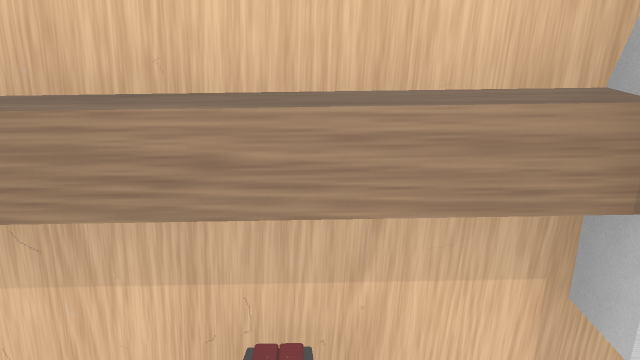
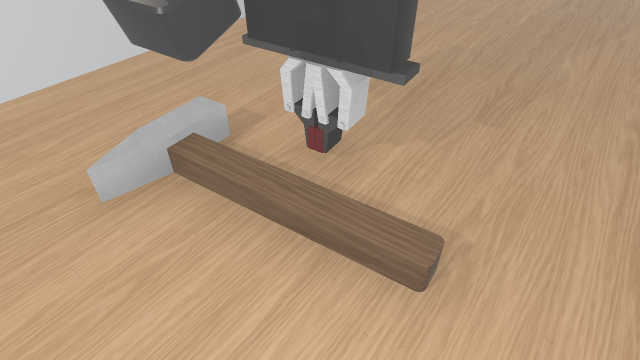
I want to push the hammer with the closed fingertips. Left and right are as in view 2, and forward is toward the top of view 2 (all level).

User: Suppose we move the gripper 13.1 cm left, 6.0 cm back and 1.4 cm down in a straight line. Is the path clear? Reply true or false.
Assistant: false
